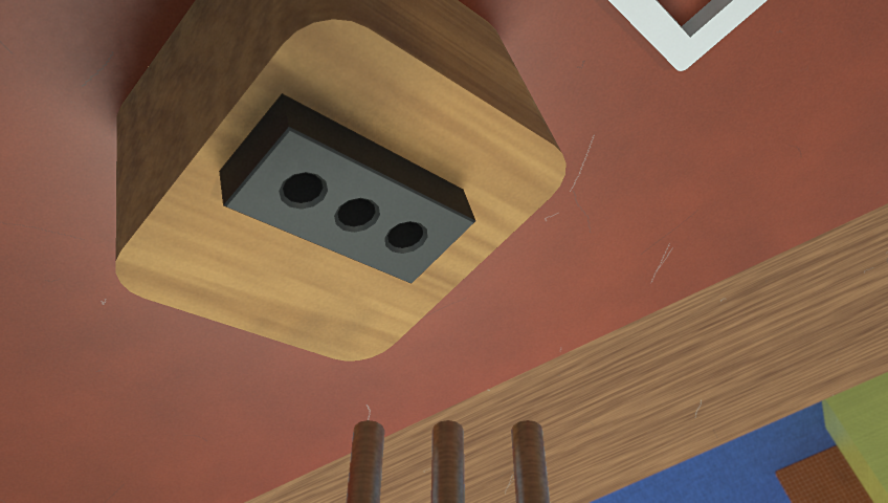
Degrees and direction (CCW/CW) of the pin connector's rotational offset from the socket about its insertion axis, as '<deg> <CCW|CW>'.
41.5 CCW
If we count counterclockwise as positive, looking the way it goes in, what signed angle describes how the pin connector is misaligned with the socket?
41.5°
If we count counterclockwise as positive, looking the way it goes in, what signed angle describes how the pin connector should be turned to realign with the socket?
-41.5°
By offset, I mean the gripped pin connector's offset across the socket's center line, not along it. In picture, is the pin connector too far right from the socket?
Yes
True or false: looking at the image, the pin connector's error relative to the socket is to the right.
True
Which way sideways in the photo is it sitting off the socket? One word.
right
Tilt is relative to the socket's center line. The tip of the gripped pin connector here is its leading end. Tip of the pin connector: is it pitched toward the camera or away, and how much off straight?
Away, 8.4°
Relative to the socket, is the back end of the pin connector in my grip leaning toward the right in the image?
No
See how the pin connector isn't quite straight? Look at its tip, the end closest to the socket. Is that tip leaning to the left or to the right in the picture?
Right
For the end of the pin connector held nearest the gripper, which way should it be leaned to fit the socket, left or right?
right
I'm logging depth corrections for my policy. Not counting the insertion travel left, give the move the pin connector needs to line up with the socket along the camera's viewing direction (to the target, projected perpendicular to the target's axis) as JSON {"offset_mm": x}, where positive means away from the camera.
{"offset_mm": -4.8}
